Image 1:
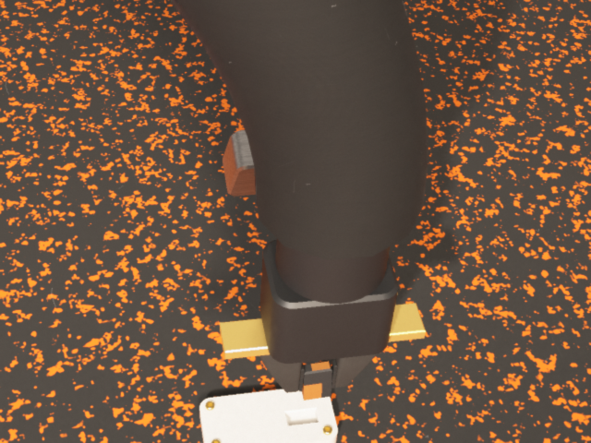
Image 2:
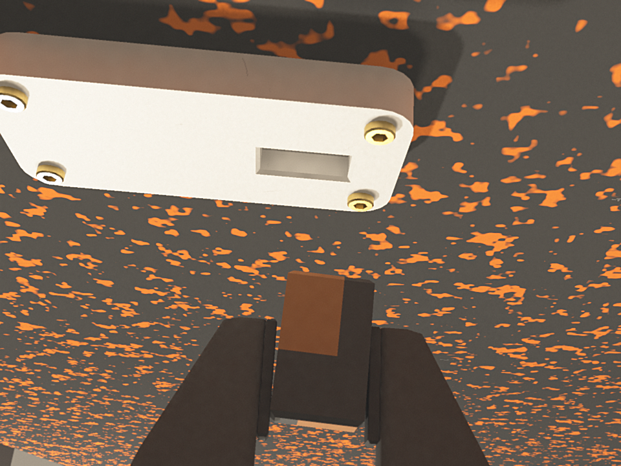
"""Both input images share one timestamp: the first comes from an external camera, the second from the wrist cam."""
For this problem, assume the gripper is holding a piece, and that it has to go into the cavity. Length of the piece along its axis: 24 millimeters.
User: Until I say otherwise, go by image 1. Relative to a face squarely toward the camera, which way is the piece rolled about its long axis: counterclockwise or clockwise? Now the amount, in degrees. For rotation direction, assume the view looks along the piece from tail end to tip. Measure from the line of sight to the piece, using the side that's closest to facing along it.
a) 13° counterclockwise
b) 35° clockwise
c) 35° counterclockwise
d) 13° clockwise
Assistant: a

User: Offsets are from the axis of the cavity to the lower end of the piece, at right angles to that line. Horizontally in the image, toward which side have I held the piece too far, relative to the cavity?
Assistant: The right.

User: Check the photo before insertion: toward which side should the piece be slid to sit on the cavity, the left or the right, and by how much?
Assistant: The left, 6.0 mm

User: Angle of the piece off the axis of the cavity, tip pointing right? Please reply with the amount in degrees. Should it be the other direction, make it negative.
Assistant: 2

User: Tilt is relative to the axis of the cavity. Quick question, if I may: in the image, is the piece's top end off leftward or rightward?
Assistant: It is off 2° leftward.

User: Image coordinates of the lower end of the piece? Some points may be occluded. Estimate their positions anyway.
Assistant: (316,394)

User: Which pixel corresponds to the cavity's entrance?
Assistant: (302,416)

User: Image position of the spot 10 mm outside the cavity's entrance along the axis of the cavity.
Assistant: (303,405)

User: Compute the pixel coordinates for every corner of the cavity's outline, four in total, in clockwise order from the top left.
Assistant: (286,412), (315,408), (318,421), (288,424)

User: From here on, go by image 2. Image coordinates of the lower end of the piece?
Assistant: (330,279)

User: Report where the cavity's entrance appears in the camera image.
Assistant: (304,165)

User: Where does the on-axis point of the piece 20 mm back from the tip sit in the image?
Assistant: (317,399)

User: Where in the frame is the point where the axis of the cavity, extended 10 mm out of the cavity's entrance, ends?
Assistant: (300,216)

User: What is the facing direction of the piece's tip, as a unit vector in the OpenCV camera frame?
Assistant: [0.11, -0.90, 0.42]

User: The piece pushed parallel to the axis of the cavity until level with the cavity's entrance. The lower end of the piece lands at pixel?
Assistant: (336,172)

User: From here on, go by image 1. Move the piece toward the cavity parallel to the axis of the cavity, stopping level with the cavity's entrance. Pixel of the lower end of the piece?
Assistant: (313,417)

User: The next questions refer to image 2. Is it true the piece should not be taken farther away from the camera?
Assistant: Yes

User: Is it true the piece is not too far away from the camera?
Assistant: No
